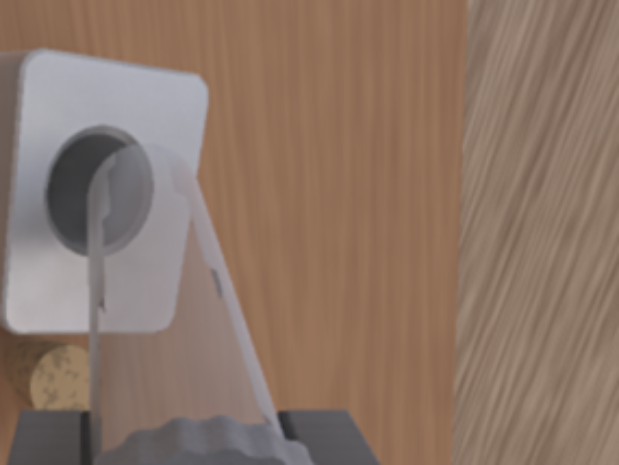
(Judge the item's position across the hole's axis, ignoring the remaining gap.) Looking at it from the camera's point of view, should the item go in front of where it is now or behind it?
front
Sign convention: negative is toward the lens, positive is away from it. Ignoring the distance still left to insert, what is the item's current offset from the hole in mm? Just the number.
8.3
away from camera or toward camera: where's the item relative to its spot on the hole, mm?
away from camera, 8.3 mm
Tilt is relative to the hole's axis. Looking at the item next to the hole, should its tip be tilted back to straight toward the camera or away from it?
Its tip should be tilted back toward the camera.
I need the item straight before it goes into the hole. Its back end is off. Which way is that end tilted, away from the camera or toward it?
Toward the camera.
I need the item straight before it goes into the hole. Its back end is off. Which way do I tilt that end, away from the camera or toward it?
Away from the camera.
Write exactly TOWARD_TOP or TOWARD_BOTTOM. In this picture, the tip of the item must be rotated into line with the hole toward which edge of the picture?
TOWARD_BOTTOM
